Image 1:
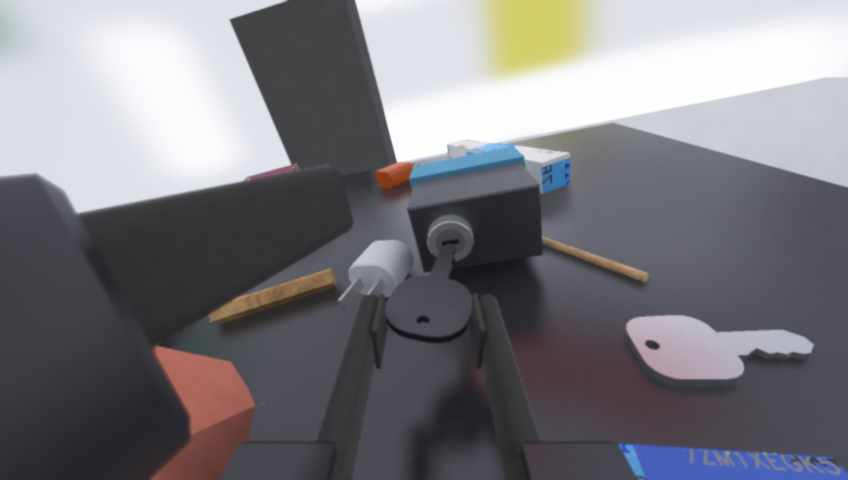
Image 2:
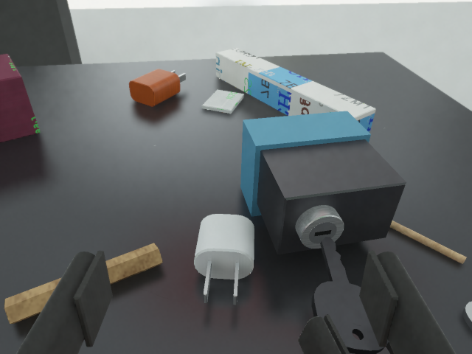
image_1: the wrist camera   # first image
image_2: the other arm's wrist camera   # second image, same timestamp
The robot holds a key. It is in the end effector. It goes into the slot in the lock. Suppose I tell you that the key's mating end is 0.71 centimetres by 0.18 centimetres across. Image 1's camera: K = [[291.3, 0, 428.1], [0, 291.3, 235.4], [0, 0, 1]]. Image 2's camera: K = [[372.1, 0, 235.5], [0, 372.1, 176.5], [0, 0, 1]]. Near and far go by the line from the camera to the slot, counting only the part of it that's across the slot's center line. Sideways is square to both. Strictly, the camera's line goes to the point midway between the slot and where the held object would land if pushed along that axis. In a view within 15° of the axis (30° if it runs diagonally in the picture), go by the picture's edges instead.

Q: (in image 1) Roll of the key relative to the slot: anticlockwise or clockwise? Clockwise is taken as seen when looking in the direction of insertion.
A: clockwise
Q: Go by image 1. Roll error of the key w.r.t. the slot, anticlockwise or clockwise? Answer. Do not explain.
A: clockwise
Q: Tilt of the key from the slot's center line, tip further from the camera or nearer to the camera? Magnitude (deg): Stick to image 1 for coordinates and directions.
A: nearer, 1.5°
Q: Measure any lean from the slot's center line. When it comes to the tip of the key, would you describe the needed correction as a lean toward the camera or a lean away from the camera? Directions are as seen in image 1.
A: Away
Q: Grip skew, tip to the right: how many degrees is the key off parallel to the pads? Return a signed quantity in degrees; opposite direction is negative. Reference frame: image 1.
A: 14.3
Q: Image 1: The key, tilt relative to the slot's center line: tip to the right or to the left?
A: right
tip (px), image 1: [450, 245]
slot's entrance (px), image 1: [450, 242]
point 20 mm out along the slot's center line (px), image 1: [451, 267]
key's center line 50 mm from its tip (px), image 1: [418, 335]
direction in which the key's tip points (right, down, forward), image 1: [0.25, -0.48, 0.84]
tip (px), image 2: [327, 238]
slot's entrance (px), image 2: [322, 233]
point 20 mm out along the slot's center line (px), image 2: [342, 268]
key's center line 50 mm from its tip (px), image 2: [359, 349]
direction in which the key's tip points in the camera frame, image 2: [-0.02, -0.59, 0.80]
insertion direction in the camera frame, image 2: [-0.22, -0.59, 0.78]
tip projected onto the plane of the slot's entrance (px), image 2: [323, 232]
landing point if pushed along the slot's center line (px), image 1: [450, 241]
